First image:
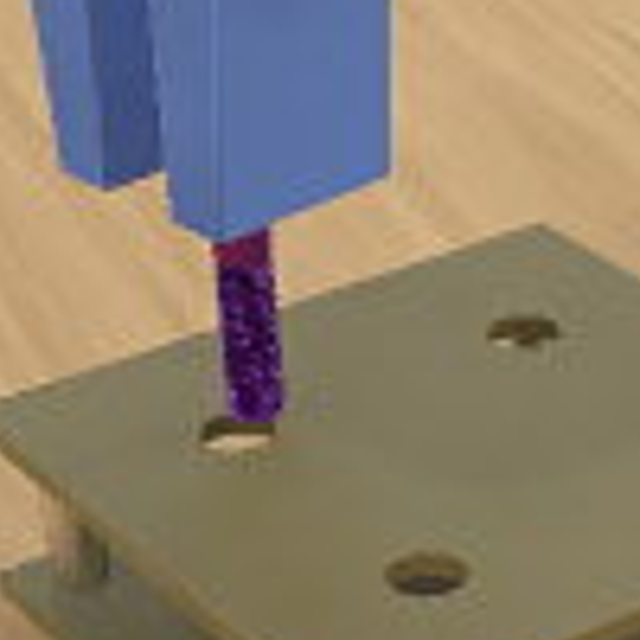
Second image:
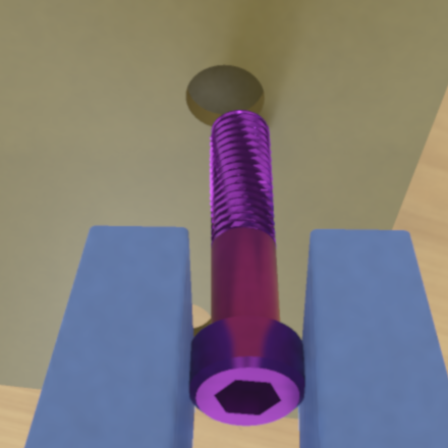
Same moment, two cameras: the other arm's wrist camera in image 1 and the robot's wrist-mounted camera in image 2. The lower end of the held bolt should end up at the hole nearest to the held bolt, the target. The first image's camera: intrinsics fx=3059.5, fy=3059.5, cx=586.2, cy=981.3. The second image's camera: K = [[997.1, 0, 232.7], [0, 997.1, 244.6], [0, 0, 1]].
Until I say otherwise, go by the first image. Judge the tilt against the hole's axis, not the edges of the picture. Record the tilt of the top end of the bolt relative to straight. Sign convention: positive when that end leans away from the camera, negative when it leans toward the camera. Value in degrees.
3.1°

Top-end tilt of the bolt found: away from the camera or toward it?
The top end is tilted 3.1° away from the camera.

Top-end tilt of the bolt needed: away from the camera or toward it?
The top end needs tilting 3.1° toward the camera.

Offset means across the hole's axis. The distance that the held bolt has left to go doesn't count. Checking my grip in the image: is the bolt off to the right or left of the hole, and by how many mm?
Right, 2 mm

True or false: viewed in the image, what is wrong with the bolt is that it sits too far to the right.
True

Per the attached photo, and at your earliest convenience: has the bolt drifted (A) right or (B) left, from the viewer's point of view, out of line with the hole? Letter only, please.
A

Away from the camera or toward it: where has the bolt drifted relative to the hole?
Away from it
